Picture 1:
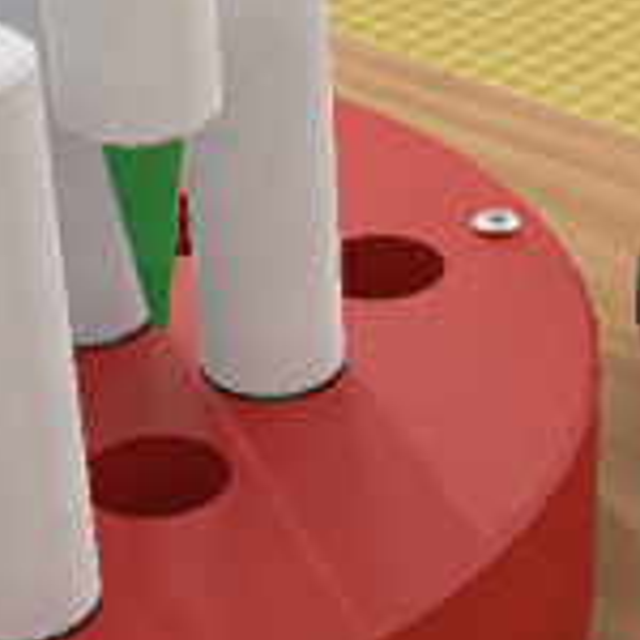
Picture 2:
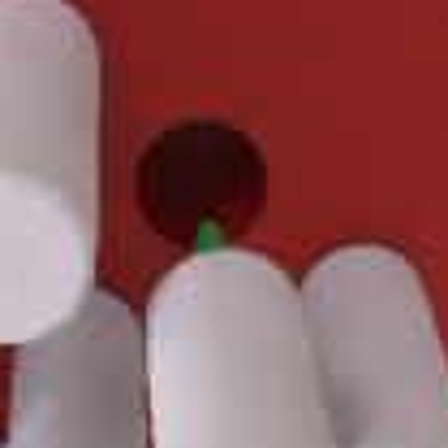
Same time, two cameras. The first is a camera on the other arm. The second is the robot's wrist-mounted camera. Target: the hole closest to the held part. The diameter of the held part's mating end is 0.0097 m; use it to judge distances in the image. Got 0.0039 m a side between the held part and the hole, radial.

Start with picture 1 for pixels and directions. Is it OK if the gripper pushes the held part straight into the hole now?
Yes. It's lined up and straight, so push it straight in.
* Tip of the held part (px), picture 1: (160, 324)
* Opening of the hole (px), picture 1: (154, 475)
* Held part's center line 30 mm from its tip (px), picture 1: (135, 69)
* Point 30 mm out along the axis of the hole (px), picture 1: (131, 238)
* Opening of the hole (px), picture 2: (201, 186)
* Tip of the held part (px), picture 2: (208, 228)
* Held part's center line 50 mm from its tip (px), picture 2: (241, 432)
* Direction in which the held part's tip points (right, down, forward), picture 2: [-0.03, -0.60, 0.80]
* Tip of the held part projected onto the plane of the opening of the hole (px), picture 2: (202, 169)
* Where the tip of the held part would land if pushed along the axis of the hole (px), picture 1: (174, 473)
